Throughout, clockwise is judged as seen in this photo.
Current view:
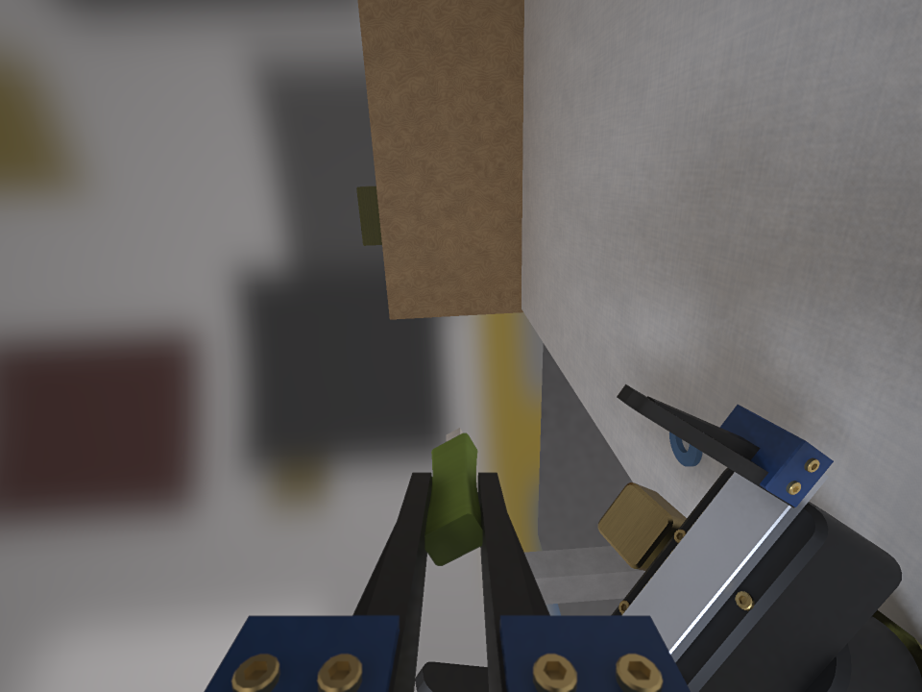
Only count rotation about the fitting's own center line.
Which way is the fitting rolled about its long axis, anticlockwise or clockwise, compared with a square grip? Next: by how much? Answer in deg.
30° anticlockwise
